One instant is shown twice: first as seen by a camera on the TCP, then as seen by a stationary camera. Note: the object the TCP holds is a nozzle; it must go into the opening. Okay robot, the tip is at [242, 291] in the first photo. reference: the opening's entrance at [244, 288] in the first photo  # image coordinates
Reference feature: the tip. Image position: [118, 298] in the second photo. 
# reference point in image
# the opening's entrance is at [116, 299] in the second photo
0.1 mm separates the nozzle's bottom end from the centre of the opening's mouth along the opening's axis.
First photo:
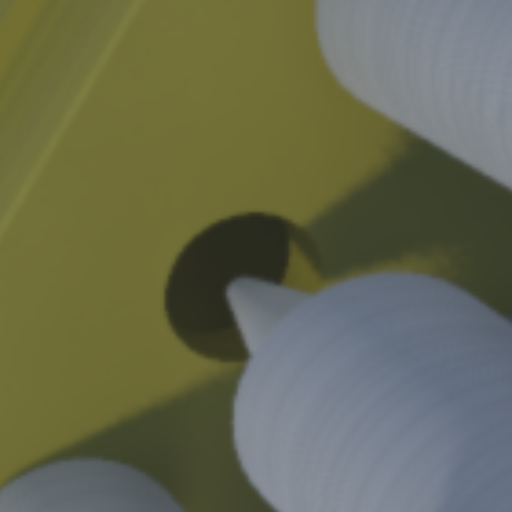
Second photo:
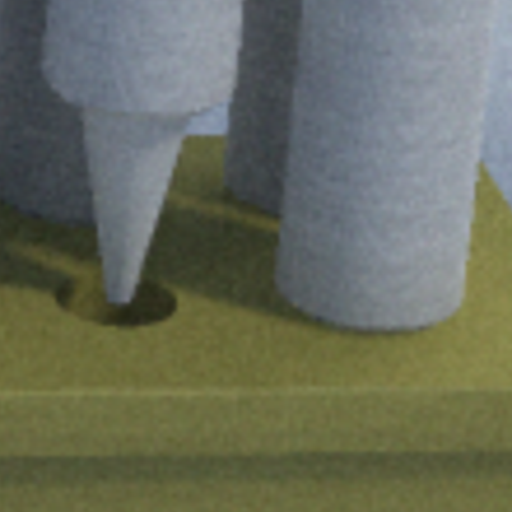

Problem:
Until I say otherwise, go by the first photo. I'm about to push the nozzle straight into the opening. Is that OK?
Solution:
Yes. It's lined up and straight, so push it straight in.

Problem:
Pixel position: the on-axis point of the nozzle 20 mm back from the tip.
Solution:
[364, 396]

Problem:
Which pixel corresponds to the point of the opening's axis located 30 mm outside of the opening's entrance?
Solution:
[440, 456]

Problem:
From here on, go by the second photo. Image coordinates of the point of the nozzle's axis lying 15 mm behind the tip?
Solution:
[132, 141]

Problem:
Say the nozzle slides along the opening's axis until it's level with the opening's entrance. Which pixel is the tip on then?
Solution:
[118, 300]

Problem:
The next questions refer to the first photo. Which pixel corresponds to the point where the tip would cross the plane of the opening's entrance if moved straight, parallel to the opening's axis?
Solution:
[241, 290]

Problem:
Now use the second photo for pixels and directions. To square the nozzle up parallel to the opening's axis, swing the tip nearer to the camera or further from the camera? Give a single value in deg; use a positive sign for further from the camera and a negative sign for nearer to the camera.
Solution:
0

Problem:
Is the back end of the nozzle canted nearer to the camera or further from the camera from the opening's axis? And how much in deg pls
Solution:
0°

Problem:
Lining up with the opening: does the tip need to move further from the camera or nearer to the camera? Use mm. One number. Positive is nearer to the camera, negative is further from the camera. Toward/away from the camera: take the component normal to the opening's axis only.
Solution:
0.0
